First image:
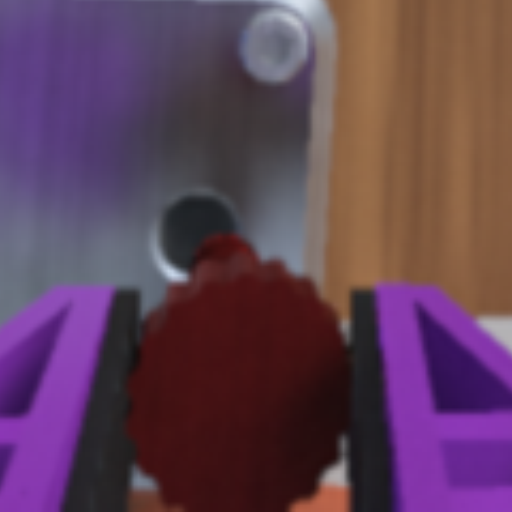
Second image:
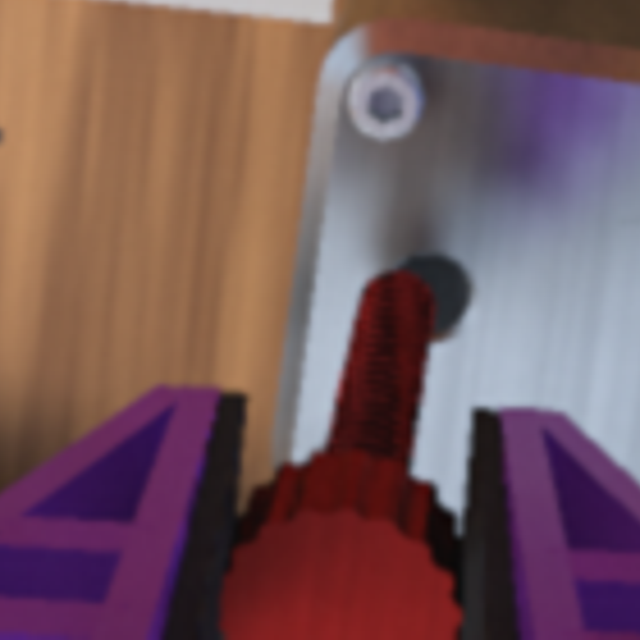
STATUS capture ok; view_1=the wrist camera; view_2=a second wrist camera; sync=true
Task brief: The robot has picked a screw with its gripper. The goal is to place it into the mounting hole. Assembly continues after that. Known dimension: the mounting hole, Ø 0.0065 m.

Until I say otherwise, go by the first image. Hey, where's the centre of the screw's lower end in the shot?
(224, 272)

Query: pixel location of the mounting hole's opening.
(197, 236)

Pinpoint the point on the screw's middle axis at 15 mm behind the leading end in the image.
(233, 332)

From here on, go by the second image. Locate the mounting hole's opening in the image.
(429, 297)

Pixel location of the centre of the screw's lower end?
(397, 303)

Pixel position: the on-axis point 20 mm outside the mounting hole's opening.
(409, 470)

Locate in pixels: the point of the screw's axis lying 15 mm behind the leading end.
(369, 451)

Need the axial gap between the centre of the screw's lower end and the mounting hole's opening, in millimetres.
3.6

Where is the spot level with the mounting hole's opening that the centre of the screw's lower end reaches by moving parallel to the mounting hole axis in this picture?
(401, 276)

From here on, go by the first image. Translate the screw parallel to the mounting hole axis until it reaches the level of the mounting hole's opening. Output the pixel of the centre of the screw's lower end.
(224, 254)

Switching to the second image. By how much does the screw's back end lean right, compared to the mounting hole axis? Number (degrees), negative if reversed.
-1.6

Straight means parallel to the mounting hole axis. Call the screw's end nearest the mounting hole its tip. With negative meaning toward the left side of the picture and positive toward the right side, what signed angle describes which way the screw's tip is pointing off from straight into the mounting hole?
+1.6°

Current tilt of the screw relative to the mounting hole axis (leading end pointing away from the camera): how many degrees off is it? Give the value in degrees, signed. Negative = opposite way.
-5.8

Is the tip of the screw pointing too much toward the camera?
Yes

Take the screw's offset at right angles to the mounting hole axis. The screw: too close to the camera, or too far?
Too close

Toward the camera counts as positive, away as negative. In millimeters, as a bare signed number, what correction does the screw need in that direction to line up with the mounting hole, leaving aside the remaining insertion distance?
-1.4

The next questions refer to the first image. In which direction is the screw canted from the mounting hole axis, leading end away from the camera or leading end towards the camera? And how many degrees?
5.7° away

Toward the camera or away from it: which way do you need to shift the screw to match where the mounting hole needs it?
Toward

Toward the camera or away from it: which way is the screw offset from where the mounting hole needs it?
Away
